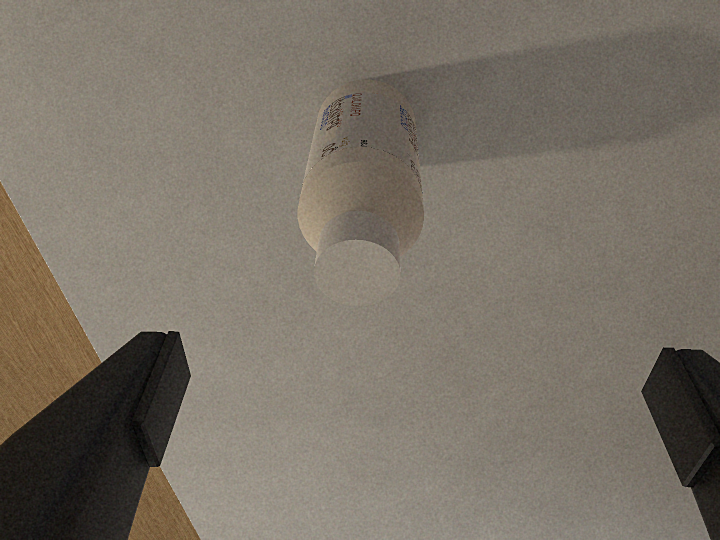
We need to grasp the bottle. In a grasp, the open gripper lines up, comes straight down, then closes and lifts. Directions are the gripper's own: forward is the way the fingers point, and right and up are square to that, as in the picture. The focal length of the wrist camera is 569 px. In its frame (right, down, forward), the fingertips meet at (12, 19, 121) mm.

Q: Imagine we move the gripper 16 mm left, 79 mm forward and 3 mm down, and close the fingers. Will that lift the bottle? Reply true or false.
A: false
